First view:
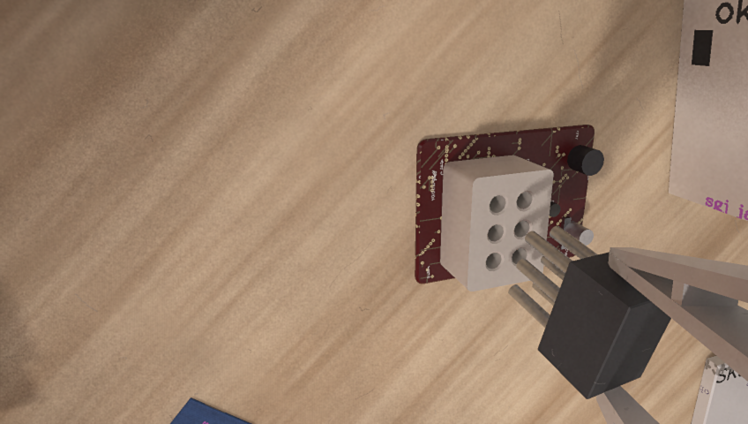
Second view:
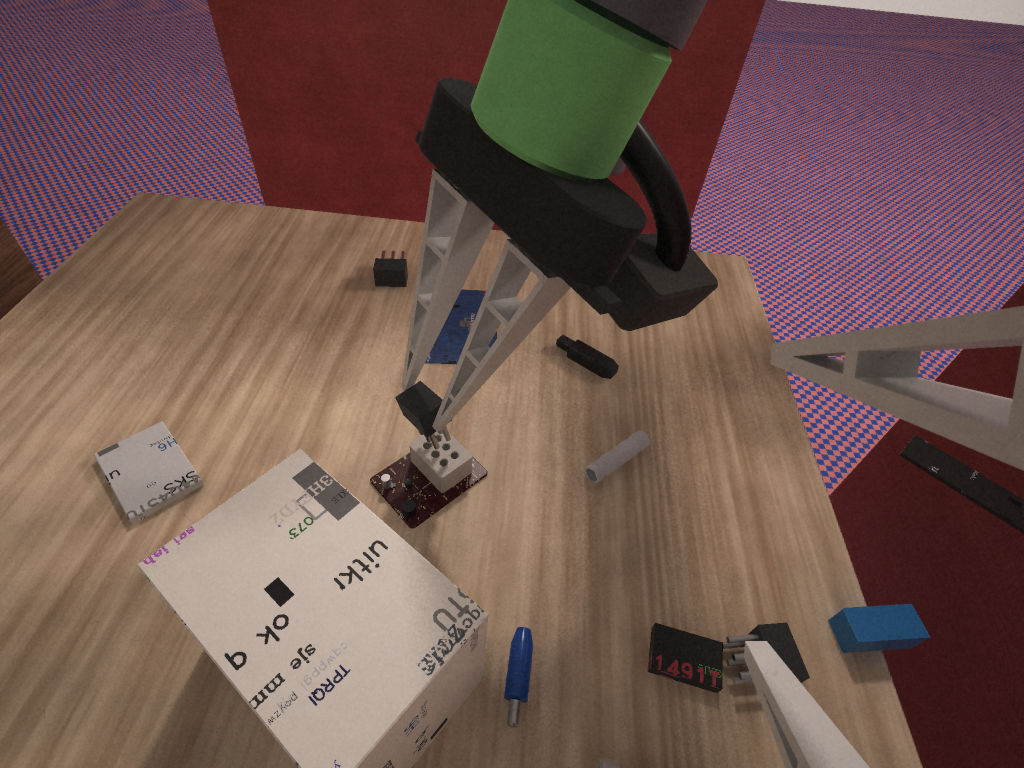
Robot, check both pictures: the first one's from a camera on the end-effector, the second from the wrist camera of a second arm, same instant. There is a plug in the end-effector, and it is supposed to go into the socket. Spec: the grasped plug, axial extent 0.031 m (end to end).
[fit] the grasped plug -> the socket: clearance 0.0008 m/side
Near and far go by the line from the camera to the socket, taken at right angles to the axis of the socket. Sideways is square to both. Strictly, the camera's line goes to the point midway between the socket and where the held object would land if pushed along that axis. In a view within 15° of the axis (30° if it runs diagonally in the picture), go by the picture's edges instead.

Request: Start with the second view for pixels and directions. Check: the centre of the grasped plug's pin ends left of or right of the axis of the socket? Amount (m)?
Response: 0.003 m left
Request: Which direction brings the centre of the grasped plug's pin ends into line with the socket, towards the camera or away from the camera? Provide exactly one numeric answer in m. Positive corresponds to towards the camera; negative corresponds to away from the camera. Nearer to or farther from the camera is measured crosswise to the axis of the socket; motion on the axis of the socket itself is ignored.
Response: 0.003
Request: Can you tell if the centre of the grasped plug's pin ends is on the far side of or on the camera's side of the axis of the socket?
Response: Far side
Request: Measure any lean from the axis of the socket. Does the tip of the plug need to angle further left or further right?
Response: Further left
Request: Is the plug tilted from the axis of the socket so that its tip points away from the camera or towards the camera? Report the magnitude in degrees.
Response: 5 degrees towards
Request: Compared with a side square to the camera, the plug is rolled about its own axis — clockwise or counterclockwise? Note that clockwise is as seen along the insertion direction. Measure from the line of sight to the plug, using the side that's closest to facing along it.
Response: Counterclockwise
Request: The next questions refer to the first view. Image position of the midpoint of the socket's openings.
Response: (509, 231)
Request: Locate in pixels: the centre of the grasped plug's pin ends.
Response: (533, 260)
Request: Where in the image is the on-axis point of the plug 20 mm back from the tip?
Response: (595, 312)
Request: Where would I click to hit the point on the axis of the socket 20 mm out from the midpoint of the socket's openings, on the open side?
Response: (558, 262)
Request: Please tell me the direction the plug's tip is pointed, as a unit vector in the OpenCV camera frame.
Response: [-0.45, -0.49, 0.75]
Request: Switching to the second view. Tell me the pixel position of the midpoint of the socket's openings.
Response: (440, 450)
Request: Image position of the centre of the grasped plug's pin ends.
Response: (435, 435)
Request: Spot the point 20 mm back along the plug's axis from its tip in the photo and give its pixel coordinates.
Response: (425, 412)
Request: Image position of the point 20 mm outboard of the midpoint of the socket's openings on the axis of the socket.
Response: (439, 429)
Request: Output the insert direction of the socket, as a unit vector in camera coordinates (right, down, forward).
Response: [-0.07, 0.68, 0.73]
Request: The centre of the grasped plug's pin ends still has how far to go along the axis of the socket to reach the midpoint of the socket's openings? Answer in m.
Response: 0.010 m
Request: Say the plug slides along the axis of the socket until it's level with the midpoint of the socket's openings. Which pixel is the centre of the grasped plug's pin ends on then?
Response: (435, 446)
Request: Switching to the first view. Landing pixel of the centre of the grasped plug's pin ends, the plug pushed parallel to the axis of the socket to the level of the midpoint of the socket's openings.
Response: (510, 245)
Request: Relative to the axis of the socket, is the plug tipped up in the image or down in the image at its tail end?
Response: Down
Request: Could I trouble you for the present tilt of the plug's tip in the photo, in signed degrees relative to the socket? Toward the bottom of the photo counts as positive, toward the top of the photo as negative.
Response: -5°
